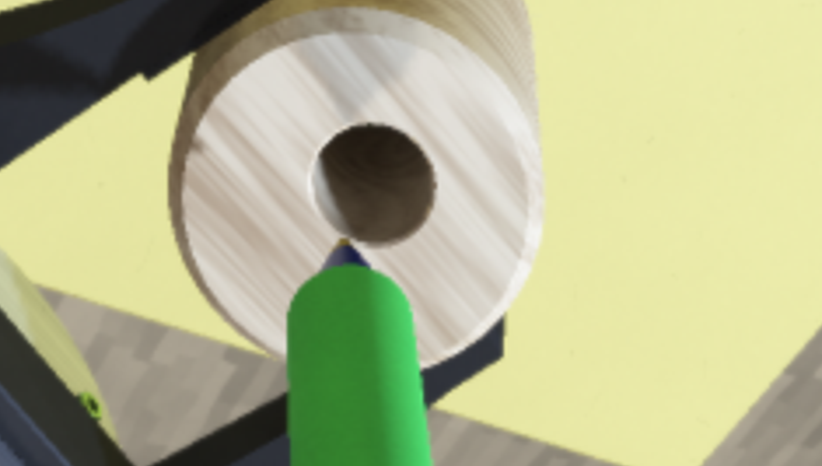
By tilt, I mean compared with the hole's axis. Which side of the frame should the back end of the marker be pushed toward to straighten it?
Left
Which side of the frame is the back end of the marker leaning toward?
Right
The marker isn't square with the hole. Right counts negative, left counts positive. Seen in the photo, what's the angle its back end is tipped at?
-4.4°
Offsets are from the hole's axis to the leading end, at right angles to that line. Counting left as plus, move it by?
-2.9 mm
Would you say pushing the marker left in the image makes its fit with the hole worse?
Yes
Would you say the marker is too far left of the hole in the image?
Yes
